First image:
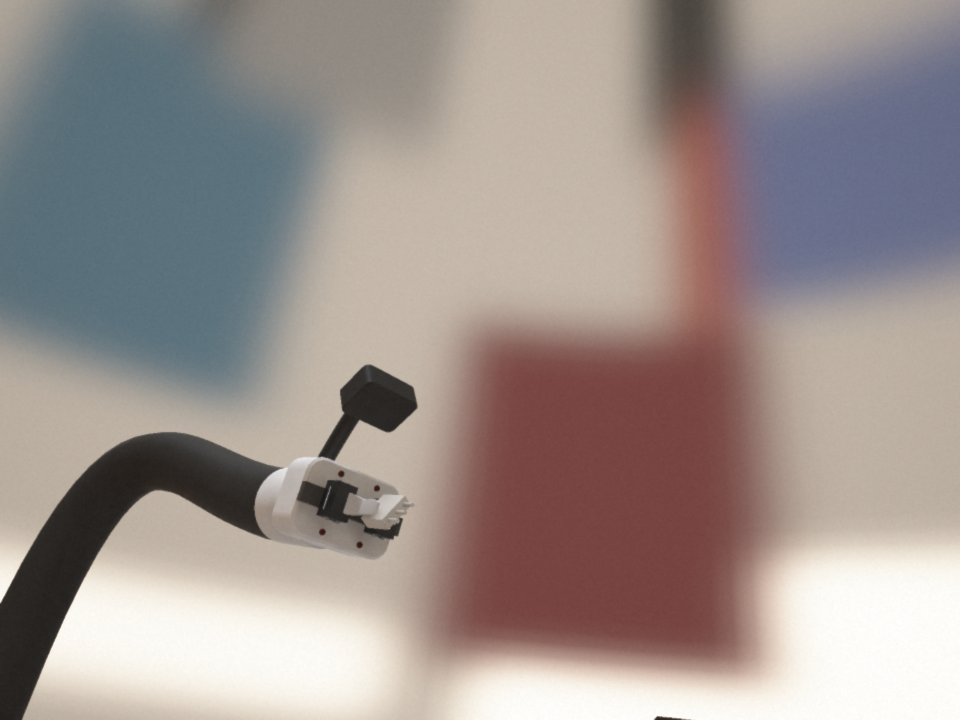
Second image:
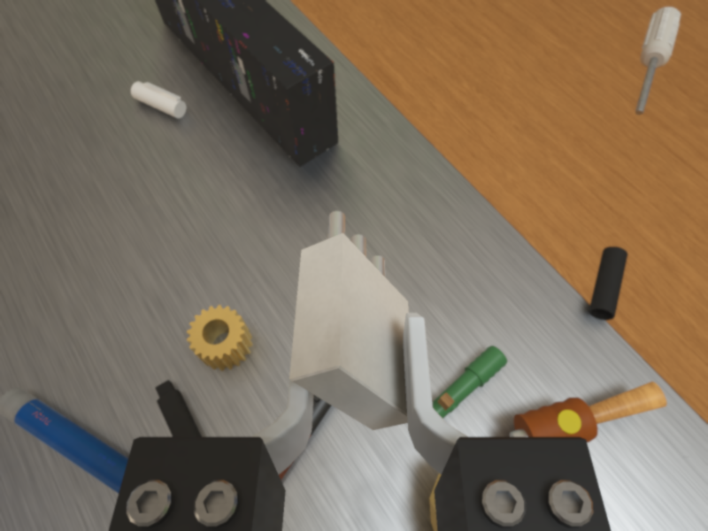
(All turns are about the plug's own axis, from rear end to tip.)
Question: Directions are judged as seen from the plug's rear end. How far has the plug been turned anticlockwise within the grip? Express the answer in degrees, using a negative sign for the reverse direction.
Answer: +31.2
